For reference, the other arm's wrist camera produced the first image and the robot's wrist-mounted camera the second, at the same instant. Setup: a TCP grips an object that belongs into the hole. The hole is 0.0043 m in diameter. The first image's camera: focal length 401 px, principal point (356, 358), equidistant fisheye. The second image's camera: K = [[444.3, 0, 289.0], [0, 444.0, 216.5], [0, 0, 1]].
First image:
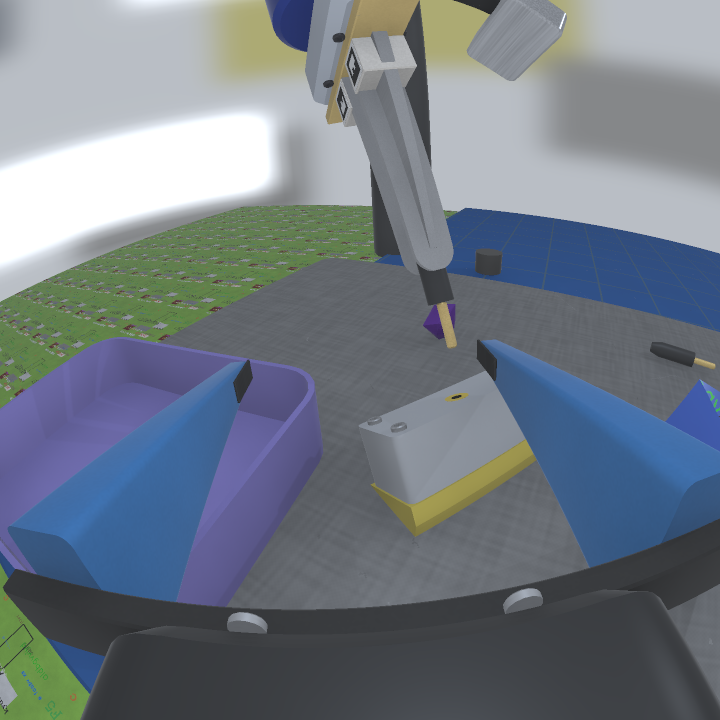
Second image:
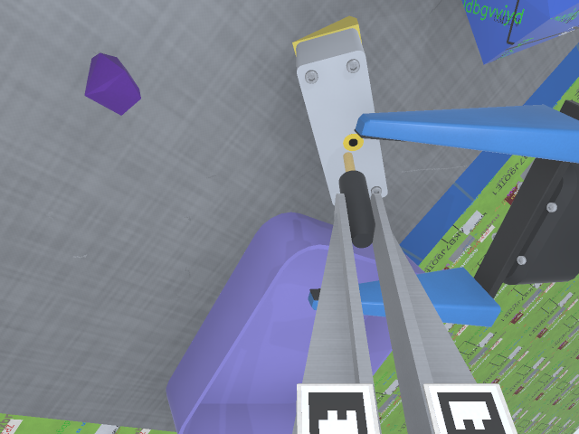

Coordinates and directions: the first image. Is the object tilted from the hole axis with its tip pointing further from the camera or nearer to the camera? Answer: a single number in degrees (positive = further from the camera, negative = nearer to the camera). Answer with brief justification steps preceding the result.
If it were straight, the object would be seen about 82° from end-on
It's seen about 82° from end-on
Its tail end leans 82 - 82 = 0°
Answer: 0

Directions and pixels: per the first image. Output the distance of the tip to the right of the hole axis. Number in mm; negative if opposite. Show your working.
Tip at (452, 347), hole at (456, 397)
Gap along the axis ≈ 17.8 mm
Pushed straight in, it lands at (462, 391)
Its miss has a component of 7.4 px to the right
Scale that way ≈ 2.57 px/mm
Offset = 7.4 / 2.57 = 2.9 mm
Answer: +2.9

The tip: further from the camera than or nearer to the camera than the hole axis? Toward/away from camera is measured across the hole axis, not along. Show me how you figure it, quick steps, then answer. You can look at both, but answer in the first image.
The first image: tip at (452, 347), hole at (456, 397)
The second image: tip at (347, 155), hole at (353, 142)
Let g be the gap along the axis, d the offset away from the first image's camera, and s the offset to the right in the first image
s ≈ 2.9 mm
In the first image it looks 18.8 mm out along the axis: 0.96 g + 0.26 d = 18.8
In the second image it looks -3.3 mm across the axis (right is positive): -0.8 d + 0.6 s = -3.3
Solving: g = 17.9 mm, d = 6.3 mm
Answer: Further
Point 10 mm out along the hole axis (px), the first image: (450, 371)
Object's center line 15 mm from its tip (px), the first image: (443, 309)
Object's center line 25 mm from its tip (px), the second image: (354, 192)
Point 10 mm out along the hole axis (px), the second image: (355, 154)
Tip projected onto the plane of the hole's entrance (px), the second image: (343, 132)
